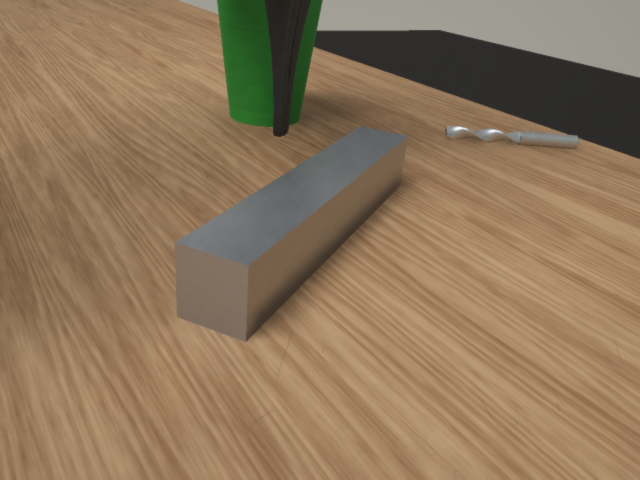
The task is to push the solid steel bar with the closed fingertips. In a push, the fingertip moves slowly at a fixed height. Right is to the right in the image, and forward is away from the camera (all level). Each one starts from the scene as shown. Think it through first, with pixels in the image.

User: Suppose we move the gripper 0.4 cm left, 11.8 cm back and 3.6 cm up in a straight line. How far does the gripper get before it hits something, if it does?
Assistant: Path of the gripper's tip: (280, 134) to (257, 133)
Height above the table: 2.1 cm to 5.7 cm
Nothing is in the way.
Answer: All the way

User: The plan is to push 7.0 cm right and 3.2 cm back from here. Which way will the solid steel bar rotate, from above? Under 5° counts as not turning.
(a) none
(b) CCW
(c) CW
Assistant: Center of mass: (318, 206)
Path: (280, 134) to (401, 161)
Looking along the push, its line passes 7.3 cm left of the center of mass.
Pushing on the left turns it clockwise.
Answer: c

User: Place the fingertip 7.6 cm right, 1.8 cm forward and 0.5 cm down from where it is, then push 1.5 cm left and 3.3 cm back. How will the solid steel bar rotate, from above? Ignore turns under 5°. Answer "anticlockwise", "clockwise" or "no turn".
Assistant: Center of mass: (318, 206)
Path: (400, 143) to (381, 158)
Looking along the push, its line passes 0.2 cm left of the center of mass.
That leaves almost no lever to turn it.
Answer: no turn

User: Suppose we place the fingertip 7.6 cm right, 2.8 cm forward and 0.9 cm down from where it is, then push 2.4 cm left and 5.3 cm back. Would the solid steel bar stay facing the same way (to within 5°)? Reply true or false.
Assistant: Center of mass: (318, 206)
Path: (397, 144) to (367, 170)
Looking along the push, its line passes 0.1 cm right of the center of mass.
That leaves almost no lever to turn it.
Answer: true

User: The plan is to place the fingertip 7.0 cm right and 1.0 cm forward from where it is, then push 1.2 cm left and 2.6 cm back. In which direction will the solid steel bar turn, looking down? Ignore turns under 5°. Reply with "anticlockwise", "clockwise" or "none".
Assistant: Center of mass: (318, 206)
Path: (393, 139) to (378, 151)
The line of the push goes through the center of mass.
That leaves almost no lever to turn it.
Answer: none

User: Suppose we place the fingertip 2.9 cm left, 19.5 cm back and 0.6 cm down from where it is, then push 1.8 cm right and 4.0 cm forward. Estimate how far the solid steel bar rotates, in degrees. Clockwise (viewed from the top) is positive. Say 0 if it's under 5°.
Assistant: Center of mass: (318, 206)
Path: (149, 330) to (226, 271)
Looking along the push, its line passes 0.4 cm left of the center of mass.
That leaves almost no lever to turn it.
Answer: 0
